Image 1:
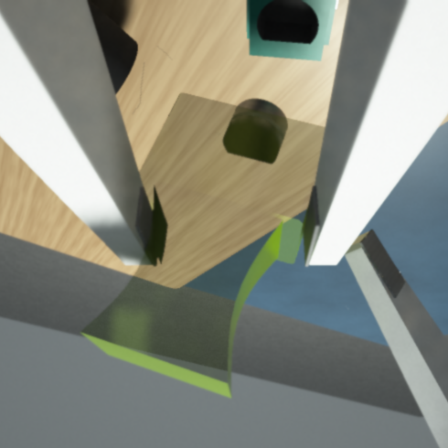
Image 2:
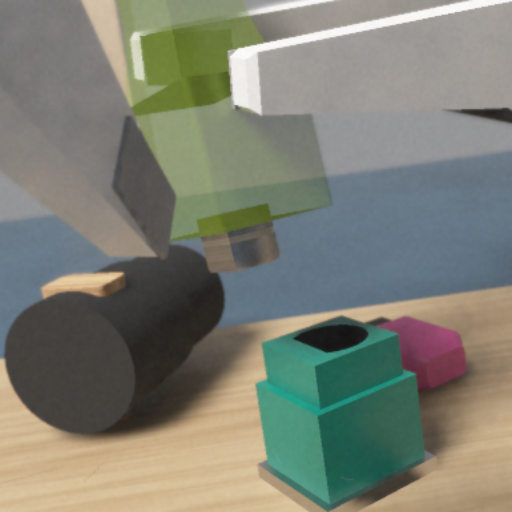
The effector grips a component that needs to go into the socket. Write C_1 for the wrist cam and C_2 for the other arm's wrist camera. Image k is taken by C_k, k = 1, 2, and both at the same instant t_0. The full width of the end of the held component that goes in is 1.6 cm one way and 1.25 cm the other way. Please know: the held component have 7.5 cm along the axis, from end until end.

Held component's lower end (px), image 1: (262, 118)
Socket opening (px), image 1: (287, 26)
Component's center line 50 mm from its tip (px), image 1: (200, 270)
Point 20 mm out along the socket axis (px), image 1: (280, 79)
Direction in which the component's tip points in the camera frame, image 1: [0.32, -0.85, 0.41]
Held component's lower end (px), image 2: (242, 266)
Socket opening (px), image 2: (329, 338)
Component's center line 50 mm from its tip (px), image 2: (182, 24)
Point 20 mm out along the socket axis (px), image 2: (317, 249)
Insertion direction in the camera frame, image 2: [0.11, 0.97, 0.21]
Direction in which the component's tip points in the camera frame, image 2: [0.23, 0.97, 0.07]
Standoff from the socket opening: 19.6 mm
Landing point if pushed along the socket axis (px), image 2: (256, 356)
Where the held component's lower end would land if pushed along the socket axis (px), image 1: (269, 69)

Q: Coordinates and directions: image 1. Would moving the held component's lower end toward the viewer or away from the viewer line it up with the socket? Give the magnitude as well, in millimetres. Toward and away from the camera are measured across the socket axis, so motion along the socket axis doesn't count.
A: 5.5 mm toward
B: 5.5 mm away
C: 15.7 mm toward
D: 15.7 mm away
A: C

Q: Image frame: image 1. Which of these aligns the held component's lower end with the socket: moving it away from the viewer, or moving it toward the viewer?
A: Toward

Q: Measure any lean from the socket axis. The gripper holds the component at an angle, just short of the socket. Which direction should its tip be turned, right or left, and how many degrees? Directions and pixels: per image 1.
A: Left, 10 degrees

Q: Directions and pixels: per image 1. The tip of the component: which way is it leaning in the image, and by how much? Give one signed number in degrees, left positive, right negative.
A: -10°

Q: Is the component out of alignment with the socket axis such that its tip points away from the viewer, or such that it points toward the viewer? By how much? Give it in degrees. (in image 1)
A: Toward, 1°

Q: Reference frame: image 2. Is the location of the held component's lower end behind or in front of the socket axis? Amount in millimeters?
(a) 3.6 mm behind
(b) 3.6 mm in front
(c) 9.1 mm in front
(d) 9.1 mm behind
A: b
